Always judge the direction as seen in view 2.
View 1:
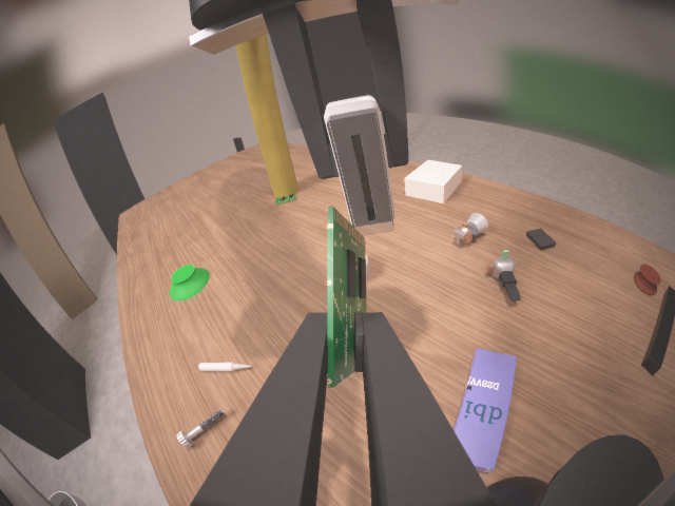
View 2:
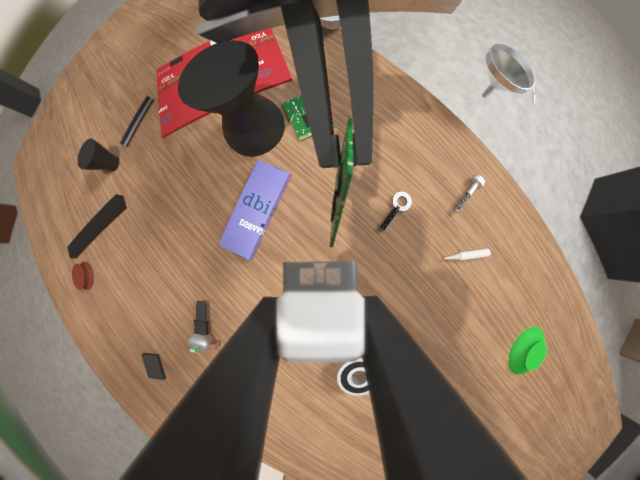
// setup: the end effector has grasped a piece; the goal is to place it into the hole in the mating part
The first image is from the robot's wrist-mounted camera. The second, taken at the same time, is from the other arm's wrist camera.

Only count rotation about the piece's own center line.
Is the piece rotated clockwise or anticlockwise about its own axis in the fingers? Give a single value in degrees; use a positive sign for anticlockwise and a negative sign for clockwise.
-18
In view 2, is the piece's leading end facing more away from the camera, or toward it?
Toward
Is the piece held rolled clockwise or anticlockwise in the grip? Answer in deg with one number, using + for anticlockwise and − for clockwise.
-18
